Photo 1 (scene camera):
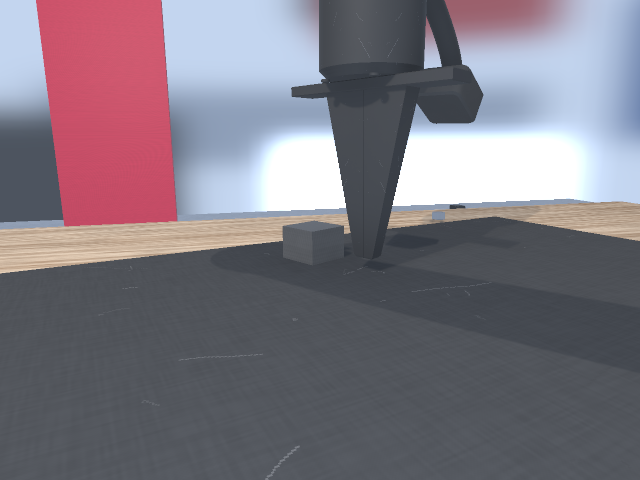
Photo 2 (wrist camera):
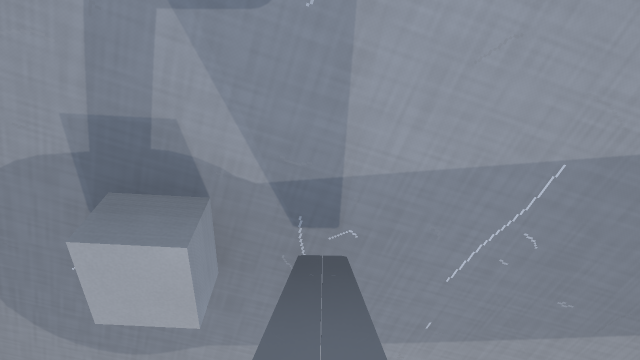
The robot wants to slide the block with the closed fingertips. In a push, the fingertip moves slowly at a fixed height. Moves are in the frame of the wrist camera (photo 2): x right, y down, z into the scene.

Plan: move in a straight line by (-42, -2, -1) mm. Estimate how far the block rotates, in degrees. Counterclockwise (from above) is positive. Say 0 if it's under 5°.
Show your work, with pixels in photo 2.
The push goes from (322, 263) to (177, 256).
In photo 2, it goes mostly left.
The center of mass is at (153, 259). Projected to the push's height, it's at (156, 254).
The push's line passes through the center of mass.
Pushing left, through the center of mass, slides it with almost no turn.
Answer: 0

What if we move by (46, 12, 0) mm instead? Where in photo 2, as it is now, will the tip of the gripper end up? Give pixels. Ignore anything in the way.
(479, 304)
